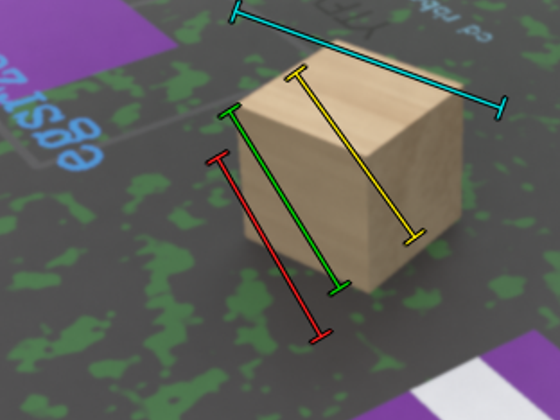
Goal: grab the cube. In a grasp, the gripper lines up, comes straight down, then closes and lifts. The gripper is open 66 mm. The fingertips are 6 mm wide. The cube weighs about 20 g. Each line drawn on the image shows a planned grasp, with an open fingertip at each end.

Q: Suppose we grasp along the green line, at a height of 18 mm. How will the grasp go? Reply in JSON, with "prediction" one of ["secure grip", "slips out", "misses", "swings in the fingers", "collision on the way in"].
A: {"prediction": "slips out"}
